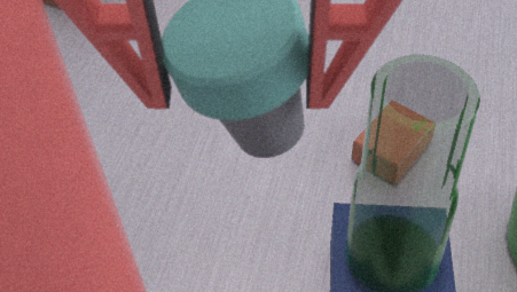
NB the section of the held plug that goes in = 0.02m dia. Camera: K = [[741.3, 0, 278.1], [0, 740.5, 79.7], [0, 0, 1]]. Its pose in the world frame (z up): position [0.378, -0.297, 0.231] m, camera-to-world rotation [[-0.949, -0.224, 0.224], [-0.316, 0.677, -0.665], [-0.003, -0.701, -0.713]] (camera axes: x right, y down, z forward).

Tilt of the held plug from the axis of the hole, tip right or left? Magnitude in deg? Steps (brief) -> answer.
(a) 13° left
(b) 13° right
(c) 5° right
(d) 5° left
Tip at (270, 128)
30 mm back along its center line: (232, 35)
If it were straight, that would be at (268, 26)
The difference has a component of 34.2 px left
At about 5.17 px/mm, that's 34.2 / 5.17 = 6.6 mm
Its top leans asin(6.6 / 30) = 13° that way, so its tip points right
=> b
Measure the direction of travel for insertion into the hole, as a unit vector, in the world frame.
[0.00, 0.00, -1.00]
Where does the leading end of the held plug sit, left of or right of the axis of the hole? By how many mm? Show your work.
Tip at (270, 128), hole at (425, 90)
Gap along the axis ≈ 8.3 mm
Pushed straight in, it lands at (270, 152)
Its miss has a component of 147.6 px left
Scale that way ≈ 4.22 px/mm
Offset = 147.6 / 4.22 = 35.0 mm
=> left, 35.0 mm
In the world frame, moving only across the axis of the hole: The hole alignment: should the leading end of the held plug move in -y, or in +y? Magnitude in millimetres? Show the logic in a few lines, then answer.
Move right ≈ 34.9 mm, along [-0.98, -0.18, 0.00]
Move away from the camera ≈ 24.8 mm, along [0.18, -0.98, 0.00]
y: 34.9 × -0.18 + 24.8 × -0.98 = -30.6 mm
=> -y, 30.6 mm
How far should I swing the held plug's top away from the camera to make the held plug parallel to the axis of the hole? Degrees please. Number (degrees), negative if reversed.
5
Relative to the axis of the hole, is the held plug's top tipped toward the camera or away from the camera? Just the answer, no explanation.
toward
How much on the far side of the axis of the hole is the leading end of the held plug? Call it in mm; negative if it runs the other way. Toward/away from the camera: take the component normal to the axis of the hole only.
-24.8
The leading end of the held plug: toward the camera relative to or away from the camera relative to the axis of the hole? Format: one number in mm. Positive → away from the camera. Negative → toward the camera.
-24.8
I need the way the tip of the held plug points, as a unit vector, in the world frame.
[-0.20, -0.12, -0.97]
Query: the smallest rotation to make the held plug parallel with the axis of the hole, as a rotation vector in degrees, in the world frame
[7, -12, 0]
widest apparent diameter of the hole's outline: 86 px
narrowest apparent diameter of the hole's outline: 59 px
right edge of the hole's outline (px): (468, 94)
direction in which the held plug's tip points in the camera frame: [0.23, 0.65, 0.73]
